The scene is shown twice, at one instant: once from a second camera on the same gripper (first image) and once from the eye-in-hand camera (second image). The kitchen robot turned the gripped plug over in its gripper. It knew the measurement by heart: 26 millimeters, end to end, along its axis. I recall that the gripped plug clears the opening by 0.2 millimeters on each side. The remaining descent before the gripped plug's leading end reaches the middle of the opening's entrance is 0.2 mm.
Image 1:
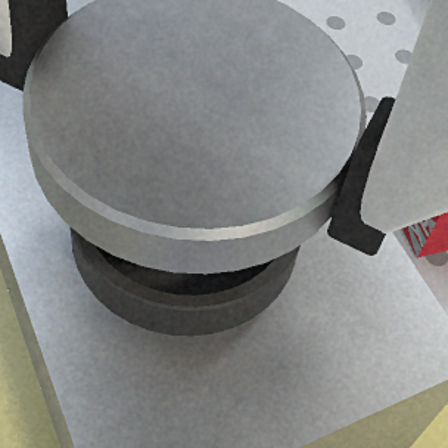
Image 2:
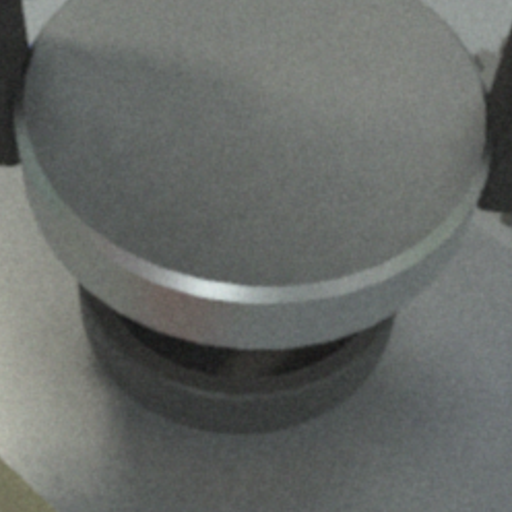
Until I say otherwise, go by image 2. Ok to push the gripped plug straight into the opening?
Yes. It's lined up and straight, so push it straight in.

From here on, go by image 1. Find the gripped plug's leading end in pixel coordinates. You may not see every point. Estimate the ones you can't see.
[188, 201]

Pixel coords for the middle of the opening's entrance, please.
[189, 202]

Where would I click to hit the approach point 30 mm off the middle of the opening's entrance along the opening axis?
[202, 71]

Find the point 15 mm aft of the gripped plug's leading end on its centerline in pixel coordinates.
[193, 142]

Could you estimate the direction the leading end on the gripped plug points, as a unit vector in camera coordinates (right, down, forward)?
[-0.10, 0.60, 0.80]

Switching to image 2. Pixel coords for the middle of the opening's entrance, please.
[243, 247]

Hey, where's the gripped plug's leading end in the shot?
[245, 246]

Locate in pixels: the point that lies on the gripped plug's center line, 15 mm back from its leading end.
[252, 165]

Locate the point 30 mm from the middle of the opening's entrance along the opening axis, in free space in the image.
[259, 68]

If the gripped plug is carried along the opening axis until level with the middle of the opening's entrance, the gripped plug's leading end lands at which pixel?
[245, 247]

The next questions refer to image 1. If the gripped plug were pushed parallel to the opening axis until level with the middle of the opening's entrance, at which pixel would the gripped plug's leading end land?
[188, 201]
